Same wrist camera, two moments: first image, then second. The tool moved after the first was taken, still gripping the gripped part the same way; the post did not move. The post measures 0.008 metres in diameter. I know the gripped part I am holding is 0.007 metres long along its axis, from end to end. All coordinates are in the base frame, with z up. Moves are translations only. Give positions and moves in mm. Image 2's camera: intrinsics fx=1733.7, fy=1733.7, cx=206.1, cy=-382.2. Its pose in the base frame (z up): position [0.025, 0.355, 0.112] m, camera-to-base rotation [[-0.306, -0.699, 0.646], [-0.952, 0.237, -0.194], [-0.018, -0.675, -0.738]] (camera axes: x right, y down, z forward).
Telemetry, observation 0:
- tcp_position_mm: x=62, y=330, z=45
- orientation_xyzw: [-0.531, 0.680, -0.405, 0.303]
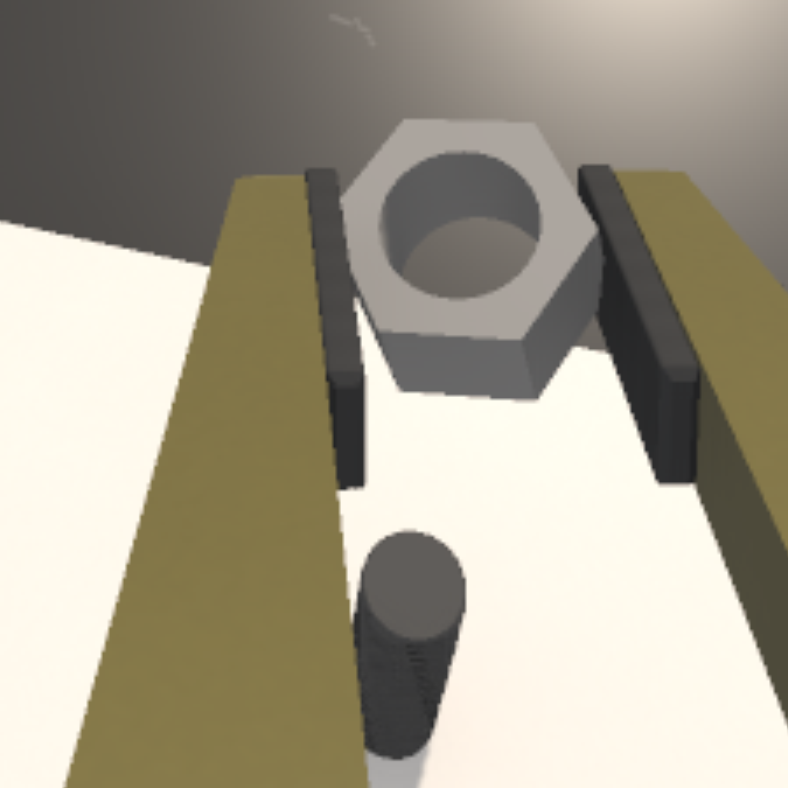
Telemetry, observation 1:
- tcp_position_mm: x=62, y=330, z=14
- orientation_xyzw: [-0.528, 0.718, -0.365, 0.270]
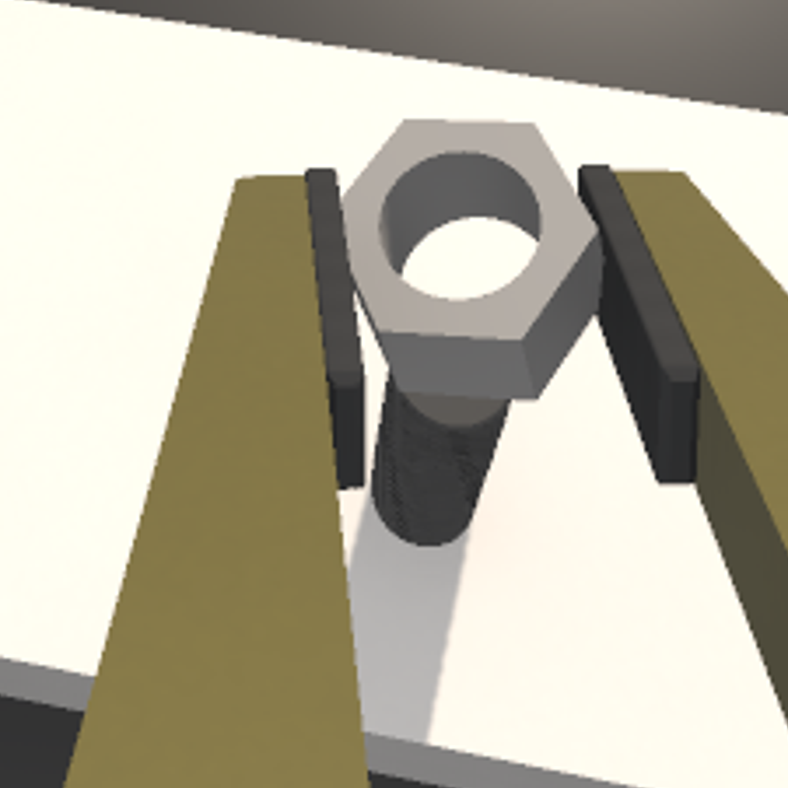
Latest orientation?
[-0.528, 0.718, -0.365, 0.270]
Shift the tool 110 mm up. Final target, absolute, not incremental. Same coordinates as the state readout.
x=62, y=330, z=124
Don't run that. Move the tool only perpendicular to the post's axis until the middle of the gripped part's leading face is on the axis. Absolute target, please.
x=62, y=330, z=14
